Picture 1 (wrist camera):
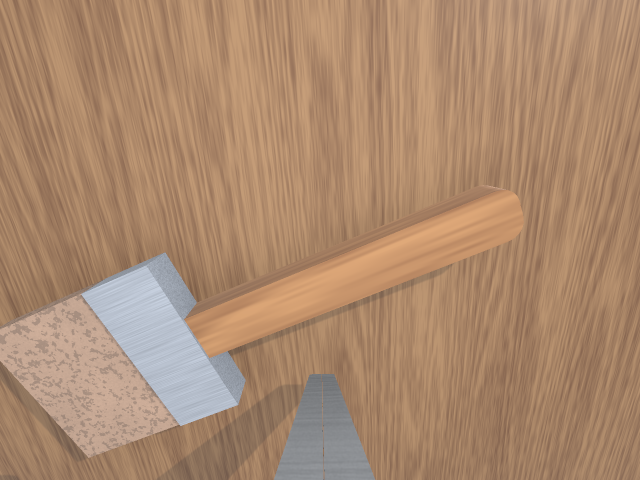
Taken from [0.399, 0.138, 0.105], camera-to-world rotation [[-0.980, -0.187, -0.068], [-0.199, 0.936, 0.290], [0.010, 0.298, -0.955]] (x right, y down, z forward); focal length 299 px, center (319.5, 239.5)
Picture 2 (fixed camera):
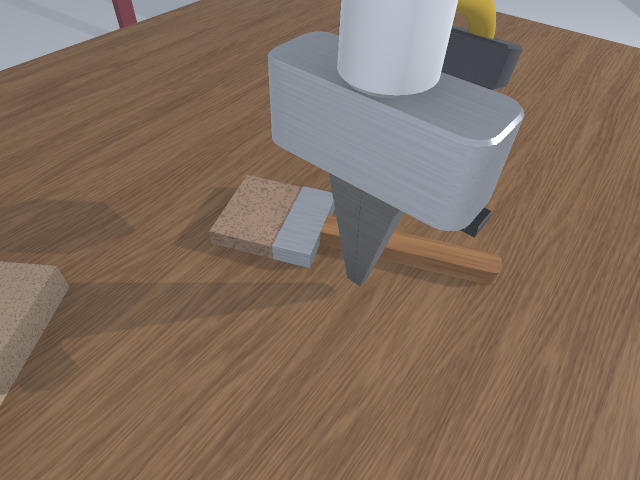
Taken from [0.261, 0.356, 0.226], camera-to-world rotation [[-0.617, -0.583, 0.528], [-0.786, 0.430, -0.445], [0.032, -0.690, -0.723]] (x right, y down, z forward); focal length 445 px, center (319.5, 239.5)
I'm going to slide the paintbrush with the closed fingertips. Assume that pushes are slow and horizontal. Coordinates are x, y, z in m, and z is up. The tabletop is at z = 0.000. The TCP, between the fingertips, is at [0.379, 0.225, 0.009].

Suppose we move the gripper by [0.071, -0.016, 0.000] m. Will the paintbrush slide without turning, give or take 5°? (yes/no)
yes

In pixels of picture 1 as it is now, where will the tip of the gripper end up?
[140, 316]

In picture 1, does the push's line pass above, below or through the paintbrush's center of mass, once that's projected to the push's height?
Through it
